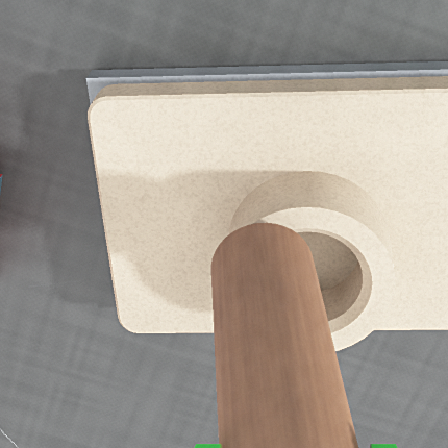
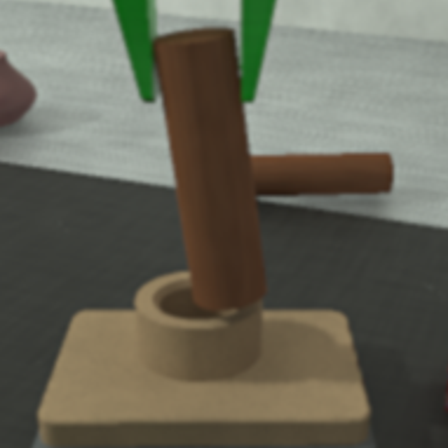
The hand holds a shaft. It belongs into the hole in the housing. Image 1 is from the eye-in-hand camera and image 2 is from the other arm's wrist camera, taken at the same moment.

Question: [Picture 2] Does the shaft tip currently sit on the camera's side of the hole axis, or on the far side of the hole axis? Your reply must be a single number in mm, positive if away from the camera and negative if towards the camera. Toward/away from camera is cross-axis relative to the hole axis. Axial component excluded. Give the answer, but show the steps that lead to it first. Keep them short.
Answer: Picture 2: tip at [230, 293], hole at [199, 297]
Picture 1: tip at [262, 267], hole at [307, 284]
Let g be the gap along the axis, d the offset away from picture 2's camera, and s the offset to the right in picture 2
s ≈ 9.1 mm
In picture 2 it looks 1.3 mm out along the axis: 0.89 g + 0.45 d - 0.01 s = 1.3
In picture 1 it looks -3.2 mm out along the axis: 0.54 g + 0.84 d + 0.06 s = -3.2
Solving: g = 5.7 mm, d = -8.1 mm
So: -8.1
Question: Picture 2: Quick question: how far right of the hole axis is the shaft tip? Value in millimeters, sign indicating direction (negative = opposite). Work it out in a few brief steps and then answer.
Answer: Tip at [230, 293], hole at [199, 297]
Gap along the axis ≈ 5.7 mm
Pushed straight in, it lands at [230, 310]
Its miss has a component of 30.6 px right
Scale that way ≈ 3.37 px/mm
Offset = 30.6 / 3.37 = 9.1 mm
So: 9.1
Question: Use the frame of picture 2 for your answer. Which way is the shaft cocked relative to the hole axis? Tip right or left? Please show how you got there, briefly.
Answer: Tip at [230, 293]
50 mm back along its center line: [206, 127]
If it were straight, that would be at [231, 125]
The difference has a component of 24.9 px left
At about 3.75 px/mm, that's 24.9 / 3.75 = 6.6 mm
Its back end leans asin(6.6 / 50) = 8° that way, so its tip points right
So: Right
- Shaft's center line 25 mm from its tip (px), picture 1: [272, 338]
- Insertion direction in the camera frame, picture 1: [0.03, -0.46, 0.89]
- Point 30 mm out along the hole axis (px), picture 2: [198, 204]
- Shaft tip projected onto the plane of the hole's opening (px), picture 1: [263, 253]
